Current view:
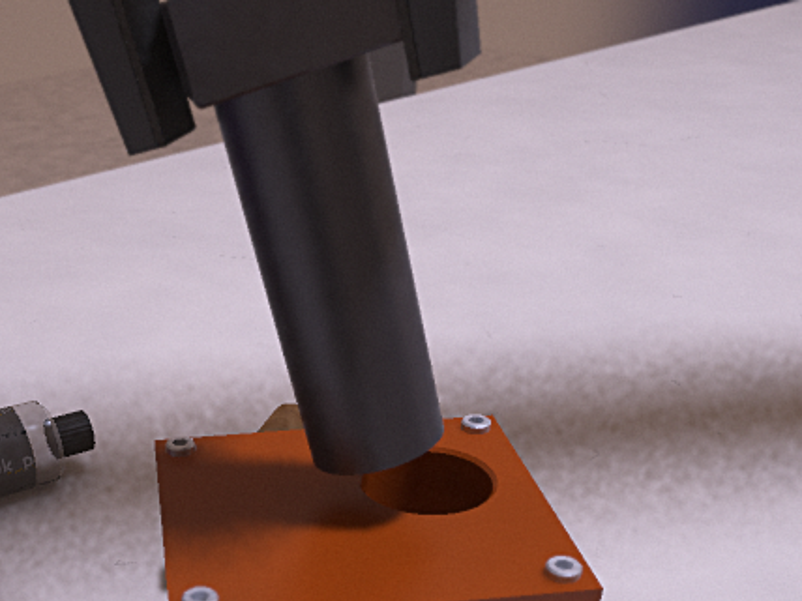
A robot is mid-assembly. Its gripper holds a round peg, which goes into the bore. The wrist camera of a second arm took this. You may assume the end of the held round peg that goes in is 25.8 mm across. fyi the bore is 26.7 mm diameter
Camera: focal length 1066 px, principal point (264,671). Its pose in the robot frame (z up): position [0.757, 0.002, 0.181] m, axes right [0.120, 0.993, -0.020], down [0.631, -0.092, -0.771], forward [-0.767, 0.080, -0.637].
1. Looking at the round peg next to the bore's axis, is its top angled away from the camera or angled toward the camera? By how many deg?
Away, 4°

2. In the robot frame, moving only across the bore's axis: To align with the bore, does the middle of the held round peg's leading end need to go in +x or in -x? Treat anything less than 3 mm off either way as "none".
-x

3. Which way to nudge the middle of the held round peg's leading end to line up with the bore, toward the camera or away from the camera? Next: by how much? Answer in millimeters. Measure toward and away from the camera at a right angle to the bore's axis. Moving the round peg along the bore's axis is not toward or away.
Away, 7.5 mm

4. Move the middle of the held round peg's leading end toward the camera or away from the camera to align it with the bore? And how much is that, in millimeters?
Away, 7.5 mm

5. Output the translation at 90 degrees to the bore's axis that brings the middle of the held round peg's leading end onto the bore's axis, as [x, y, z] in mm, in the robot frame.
[-4.7, 11.8, 0.0]

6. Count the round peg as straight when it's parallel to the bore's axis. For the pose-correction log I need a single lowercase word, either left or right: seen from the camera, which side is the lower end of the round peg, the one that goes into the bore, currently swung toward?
right

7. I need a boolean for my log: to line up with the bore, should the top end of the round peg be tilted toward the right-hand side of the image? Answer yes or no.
yes
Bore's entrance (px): (427,478)
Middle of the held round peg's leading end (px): (377,443)
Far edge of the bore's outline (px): (428,447)
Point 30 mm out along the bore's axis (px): (439,336)
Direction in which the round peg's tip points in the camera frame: [0.28, 0.80, 0.54]
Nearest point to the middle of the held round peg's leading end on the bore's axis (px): (431,427)
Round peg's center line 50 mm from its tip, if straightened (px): (392,165)
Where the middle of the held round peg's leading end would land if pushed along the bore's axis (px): (374,495)
